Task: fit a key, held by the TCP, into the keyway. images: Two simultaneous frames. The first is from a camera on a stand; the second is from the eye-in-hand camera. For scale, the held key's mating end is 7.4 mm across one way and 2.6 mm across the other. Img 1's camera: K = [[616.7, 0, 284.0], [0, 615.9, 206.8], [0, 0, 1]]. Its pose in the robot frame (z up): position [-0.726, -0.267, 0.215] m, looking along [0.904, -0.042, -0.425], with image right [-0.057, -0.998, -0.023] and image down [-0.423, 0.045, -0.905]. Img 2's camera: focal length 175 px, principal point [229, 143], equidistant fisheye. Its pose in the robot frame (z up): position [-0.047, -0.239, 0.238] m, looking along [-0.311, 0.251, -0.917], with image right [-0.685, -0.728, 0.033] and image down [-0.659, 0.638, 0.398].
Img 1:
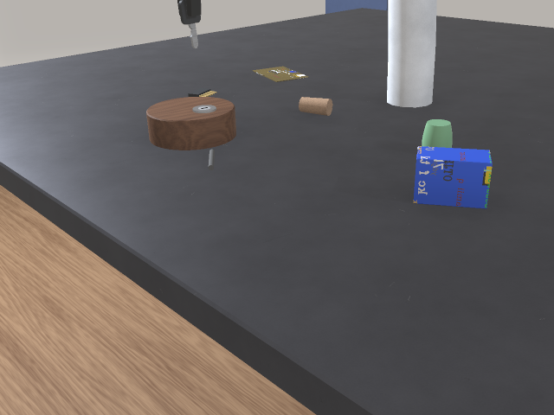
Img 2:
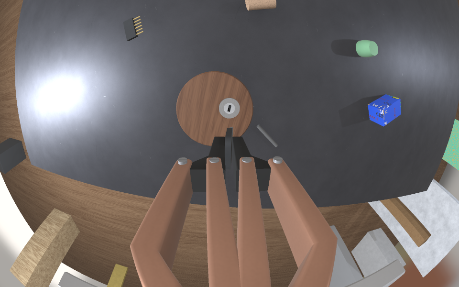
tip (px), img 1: [195, 48]
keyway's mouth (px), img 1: [204, 108]
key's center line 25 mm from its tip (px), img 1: [191, 22]
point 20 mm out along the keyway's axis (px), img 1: [202, 89]
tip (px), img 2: [231, 130]
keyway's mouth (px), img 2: [229, 108]
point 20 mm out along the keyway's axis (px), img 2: [230, 112]
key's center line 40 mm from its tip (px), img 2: [228, 150]
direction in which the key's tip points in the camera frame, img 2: [0.06, -0.40, 0.91]
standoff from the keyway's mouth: 63.5 mm
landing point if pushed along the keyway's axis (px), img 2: [229, 112]
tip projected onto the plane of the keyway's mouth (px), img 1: [200, 109]
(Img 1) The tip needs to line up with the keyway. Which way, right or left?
right
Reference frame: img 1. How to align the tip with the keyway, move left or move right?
right
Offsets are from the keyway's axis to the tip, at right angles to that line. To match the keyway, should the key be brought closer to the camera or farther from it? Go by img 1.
Farther
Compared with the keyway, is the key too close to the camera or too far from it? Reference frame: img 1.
Too close
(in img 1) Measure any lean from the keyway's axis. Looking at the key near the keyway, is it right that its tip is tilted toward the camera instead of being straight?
Yes
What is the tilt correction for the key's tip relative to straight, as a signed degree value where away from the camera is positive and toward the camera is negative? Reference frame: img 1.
+4°
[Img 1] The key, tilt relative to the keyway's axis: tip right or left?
right
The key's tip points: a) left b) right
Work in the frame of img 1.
b
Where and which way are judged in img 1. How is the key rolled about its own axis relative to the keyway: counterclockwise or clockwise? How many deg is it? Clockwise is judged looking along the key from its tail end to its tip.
Can't tell exactly from this view: probably between 7 degrees counterclockwise and 45 degrees counterclockwise. I'd look again from closer, or from another side.
